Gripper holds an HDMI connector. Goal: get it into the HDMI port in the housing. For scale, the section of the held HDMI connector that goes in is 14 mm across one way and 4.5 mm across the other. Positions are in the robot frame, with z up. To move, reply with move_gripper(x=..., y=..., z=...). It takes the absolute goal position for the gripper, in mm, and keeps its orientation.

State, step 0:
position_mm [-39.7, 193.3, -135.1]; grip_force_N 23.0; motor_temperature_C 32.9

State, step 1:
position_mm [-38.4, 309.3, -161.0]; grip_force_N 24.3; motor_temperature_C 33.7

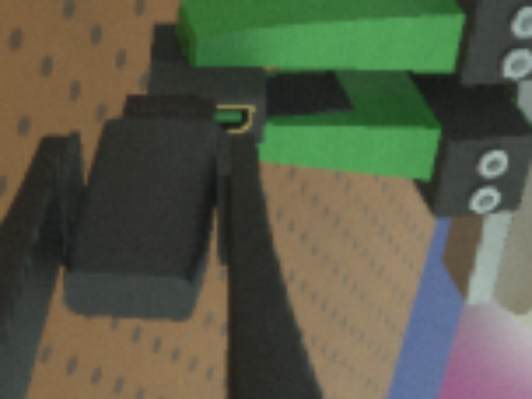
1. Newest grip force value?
24.3 N
